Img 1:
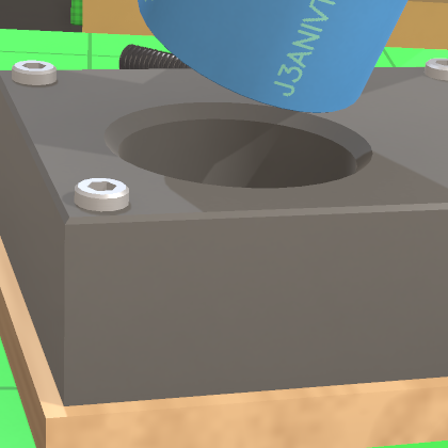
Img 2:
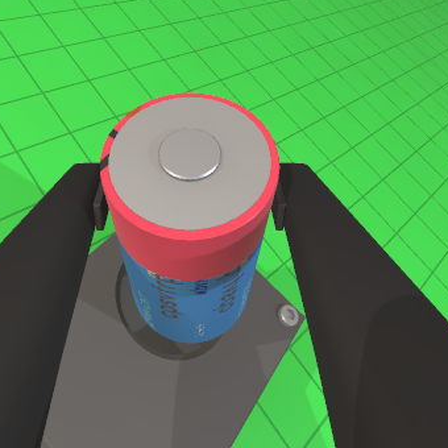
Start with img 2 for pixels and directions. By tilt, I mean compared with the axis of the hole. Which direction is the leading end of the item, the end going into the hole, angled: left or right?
right

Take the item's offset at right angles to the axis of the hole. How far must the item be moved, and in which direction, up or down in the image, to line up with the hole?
1.4 mm up

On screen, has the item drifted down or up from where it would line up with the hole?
Down

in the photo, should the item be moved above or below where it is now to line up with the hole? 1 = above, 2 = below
1
